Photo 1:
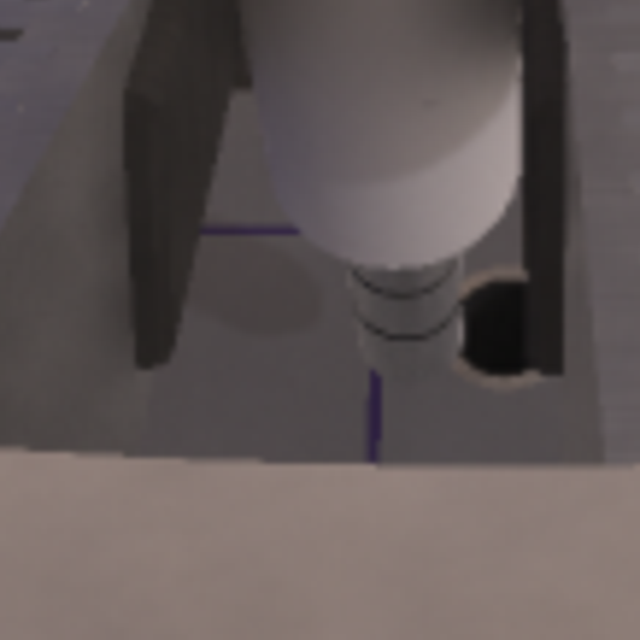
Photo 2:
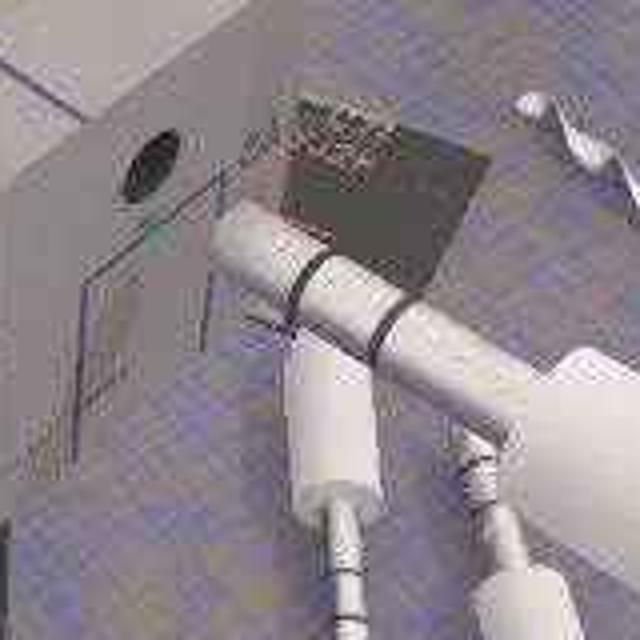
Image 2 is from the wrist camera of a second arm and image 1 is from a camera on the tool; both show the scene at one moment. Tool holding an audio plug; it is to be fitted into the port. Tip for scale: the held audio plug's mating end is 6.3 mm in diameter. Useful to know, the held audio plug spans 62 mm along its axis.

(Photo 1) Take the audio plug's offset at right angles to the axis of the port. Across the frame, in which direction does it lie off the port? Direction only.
left

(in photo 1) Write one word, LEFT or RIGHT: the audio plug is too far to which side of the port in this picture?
LEFT

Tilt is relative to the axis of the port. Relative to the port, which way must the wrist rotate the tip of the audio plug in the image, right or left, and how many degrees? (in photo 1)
Right, 5 degrees

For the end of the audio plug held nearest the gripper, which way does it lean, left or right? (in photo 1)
right

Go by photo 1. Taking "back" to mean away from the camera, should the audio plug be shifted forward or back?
back
